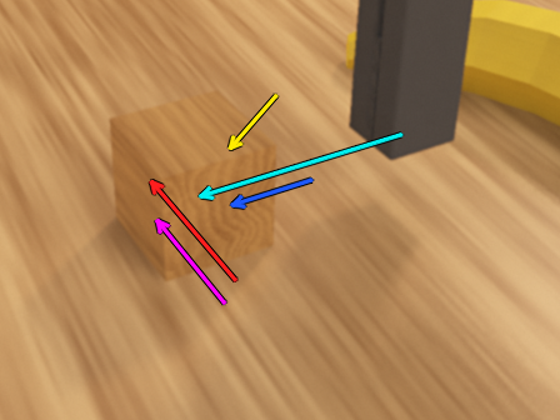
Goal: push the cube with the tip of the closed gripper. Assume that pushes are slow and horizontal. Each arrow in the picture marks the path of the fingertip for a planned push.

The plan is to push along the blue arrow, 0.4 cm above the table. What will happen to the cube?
It slides along with almost no turn.
